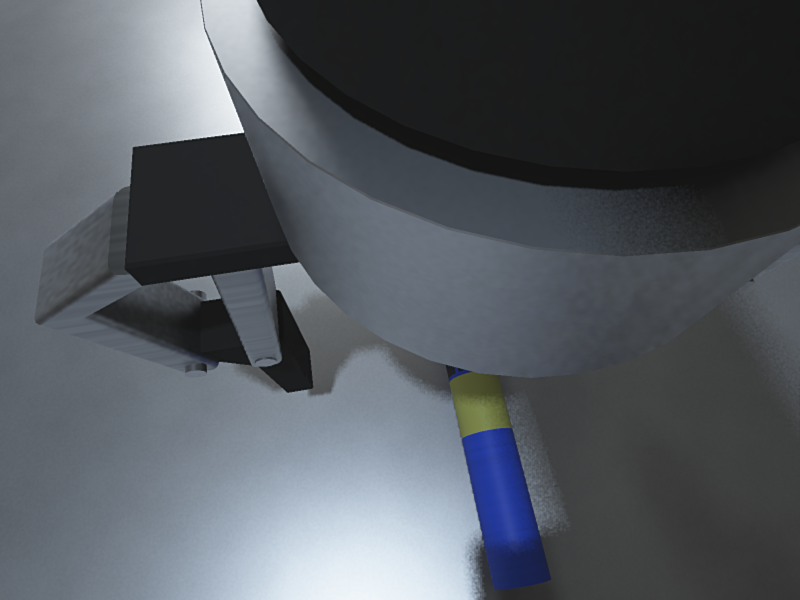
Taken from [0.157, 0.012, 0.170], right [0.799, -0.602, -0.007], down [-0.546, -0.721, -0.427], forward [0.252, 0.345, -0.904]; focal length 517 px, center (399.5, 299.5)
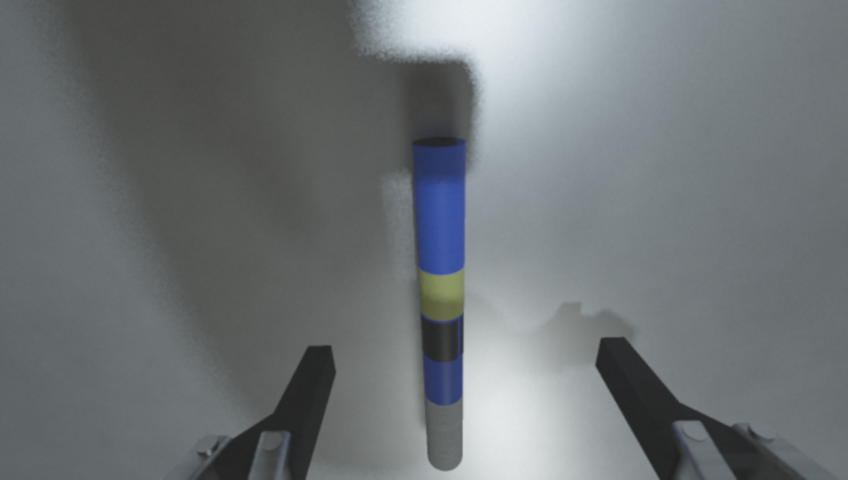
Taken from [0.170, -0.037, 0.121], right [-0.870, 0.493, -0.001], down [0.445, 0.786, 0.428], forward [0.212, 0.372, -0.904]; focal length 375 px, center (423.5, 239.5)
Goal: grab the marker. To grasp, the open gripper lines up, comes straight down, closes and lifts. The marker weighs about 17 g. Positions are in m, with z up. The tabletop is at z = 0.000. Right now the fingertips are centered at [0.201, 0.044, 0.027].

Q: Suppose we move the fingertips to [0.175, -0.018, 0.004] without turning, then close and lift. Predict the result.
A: It's held firmly, and lifts cleanly.

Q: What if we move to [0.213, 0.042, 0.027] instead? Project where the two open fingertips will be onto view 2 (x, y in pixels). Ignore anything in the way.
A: [297, 368] and [557, 361]

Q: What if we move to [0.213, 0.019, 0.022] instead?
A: [258, 309] and [525, 301]

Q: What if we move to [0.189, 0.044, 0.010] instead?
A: [371, 313] and [610, 306]
